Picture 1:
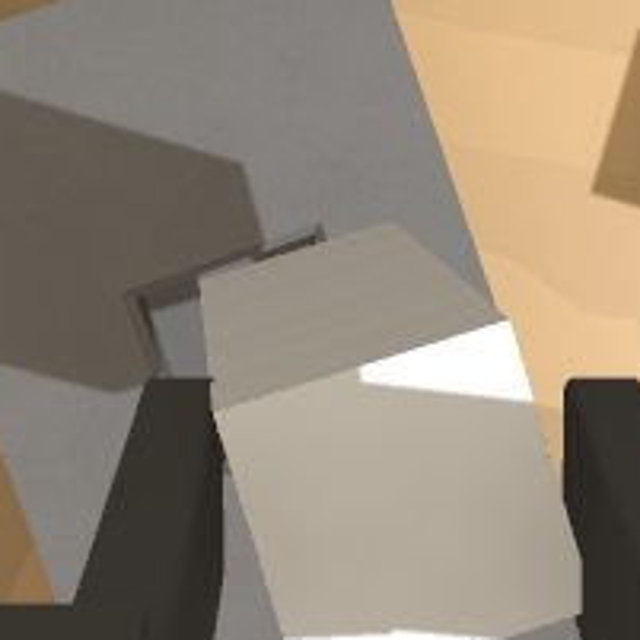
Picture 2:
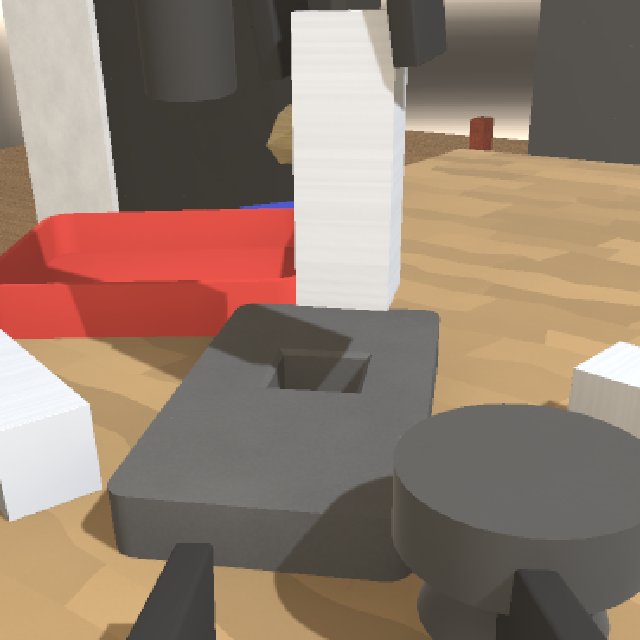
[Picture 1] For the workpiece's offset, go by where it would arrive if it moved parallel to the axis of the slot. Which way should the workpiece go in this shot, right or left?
It should go left.
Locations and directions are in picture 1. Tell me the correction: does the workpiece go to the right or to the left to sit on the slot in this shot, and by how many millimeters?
To the left, 6.5 millimeters
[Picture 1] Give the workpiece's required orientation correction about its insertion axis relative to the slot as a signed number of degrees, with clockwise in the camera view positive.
-2°
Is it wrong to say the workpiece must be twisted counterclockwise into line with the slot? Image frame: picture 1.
No
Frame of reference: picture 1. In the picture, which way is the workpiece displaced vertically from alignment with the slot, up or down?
Up
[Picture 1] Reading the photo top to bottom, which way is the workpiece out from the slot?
Toward the top
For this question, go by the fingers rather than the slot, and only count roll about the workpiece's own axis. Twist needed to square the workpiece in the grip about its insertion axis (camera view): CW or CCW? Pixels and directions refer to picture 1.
CW
